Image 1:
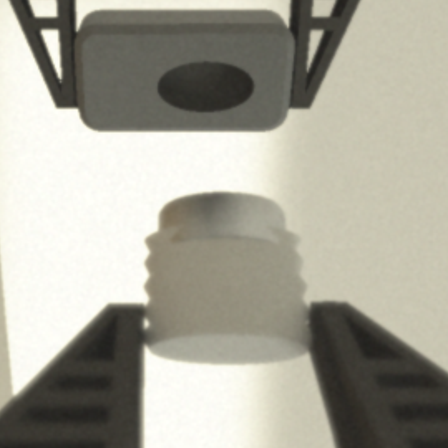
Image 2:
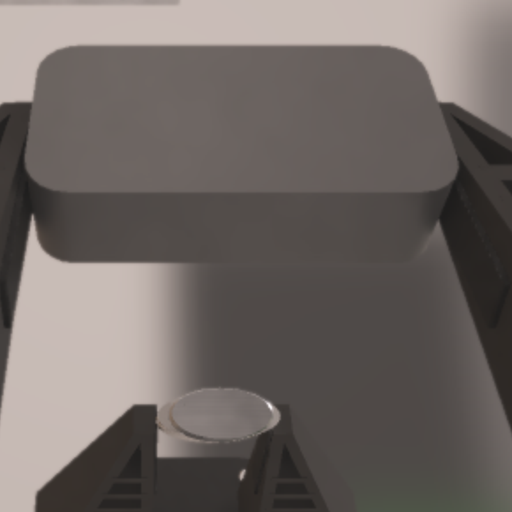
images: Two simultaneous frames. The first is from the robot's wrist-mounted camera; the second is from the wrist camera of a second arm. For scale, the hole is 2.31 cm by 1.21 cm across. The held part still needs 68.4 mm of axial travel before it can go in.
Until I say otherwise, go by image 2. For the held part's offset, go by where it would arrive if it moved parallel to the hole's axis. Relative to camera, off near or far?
Near
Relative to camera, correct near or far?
Far
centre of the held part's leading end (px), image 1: (221, 211)
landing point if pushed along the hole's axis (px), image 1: (199, 83)
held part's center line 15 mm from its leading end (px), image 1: (224, 283)
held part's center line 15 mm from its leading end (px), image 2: (215, 418)
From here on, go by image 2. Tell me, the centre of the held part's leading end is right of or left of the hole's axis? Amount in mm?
1.3 mm left
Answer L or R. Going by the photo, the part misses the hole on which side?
L
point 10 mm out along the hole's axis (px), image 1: (208, 101)
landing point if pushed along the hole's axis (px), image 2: (253, 192)
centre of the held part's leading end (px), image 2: (221, 413)
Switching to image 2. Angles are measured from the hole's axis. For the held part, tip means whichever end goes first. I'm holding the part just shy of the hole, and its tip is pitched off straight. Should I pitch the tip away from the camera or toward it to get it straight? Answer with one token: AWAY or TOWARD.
AWAY
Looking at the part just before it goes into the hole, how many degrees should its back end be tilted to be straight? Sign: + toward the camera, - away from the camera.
+21°
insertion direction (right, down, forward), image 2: [0.00, -0.70, -0.72]
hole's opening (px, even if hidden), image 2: (263, 187)
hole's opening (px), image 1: (205, 87)
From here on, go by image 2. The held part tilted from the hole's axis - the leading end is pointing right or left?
right
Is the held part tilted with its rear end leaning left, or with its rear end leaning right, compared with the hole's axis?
left
